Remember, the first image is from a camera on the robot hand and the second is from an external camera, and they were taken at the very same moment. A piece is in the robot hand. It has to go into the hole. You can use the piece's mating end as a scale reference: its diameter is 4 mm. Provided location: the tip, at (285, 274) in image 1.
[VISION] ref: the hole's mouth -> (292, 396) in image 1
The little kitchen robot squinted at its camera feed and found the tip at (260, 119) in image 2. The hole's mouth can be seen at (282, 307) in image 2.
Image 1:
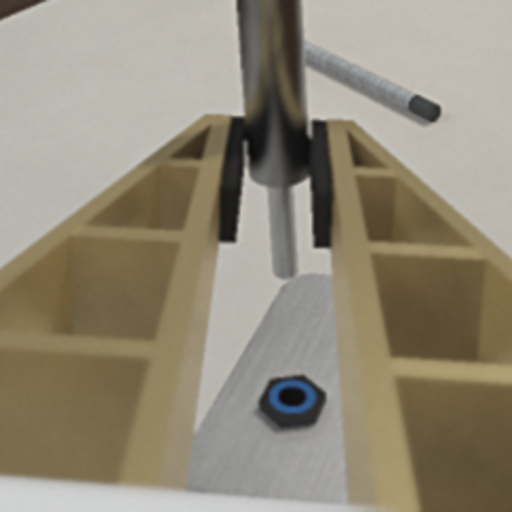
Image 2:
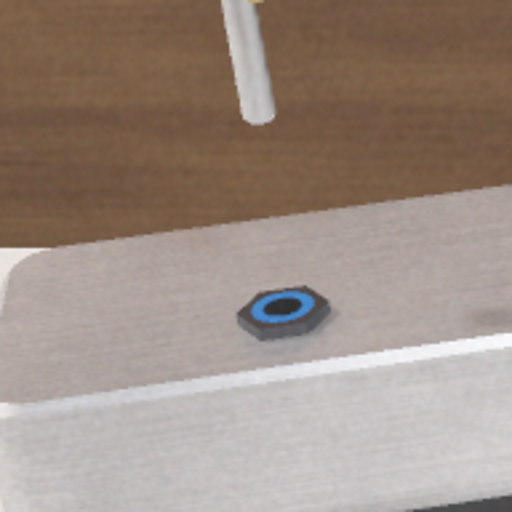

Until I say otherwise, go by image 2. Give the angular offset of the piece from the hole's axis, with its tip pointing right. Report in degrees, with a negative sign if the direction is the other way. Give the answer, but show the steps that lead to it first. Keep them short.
Tip at (260, 119)
10 mm back along its center line: (246, 41)
If it were straight, that would be at (246, 41)
The difference has a component of 0.5 px left
At about 8.81 px/mm, that's 0.5 / 8.81 = 0.1 mm
Its top leans asin(0.1 / 10) = 1° that way, so its tip points right
Answer: 1
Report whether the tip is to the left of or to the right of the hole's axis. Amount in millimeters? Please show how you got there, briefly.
Tip at (260, 119), hole at (282, 307)
Gap along the axis ≈ 24.9 mm
Pushed straight in, it lands at (293, 303)
Its miss has a component of 11.1 px right
Scale that way ≈ 8.41 px/mm
Offset = 11.1 / 8.41 = 1.3 mm
Answer: 1.3 mm right
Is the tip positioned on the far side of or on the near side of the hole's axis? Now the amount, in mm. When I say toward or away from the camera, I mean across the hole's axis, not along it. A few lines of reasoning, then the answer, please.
Image 2: tip at (260, 119), hole at (282, 307)
Image 1: tip at (285, 274), hole at (292, 396)
Let g be the gap along the axis, d the offset away from image 2's camera, and s the offset to the right in image 2
s ≈ 1.3 mm
In image 2 it looks 22.3 mm out along the axis: 0.89 g + 0.46 d = 22.3
In image 1 it looks 0.1 mm across the axis (right is positive): 0.96 d - 0.29 s = 0.1
Solving: g = 24.8 mm, d = 0.5 mm
Answer: 0.5 mm to the far side
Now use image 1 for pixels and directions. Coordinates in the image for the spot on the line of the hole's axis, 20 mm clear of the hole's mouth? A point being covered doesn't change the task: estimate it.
(286, 295)
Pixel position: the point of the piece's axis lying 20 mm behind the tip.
(278, 159)
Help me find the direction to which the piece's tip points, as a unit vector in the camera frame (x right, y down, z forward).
[0.09, 0.93, 0.36]
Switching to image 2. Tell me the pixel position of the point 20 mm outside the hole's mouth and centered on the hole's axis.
(256, 159)
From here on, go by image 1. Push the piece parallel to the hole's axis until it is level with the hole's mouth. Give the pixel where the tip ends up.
(293, 403)
